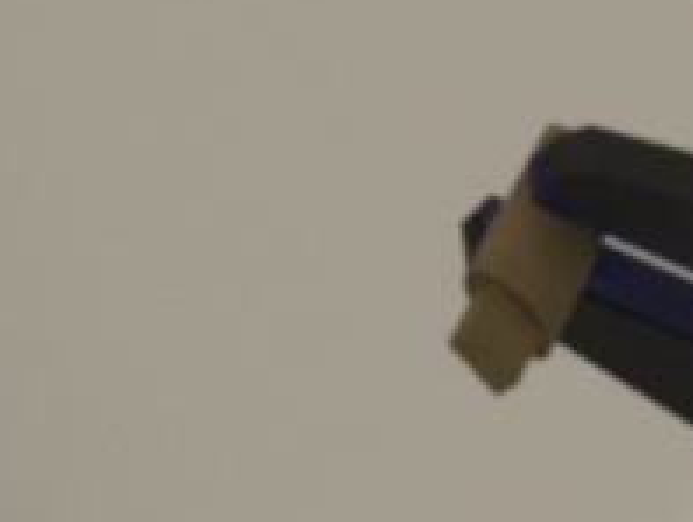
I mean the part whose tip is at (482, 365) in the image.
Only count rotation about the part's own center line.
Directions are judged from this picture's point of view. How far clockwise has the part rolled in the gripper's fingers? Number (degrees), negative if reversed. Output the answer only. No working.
9
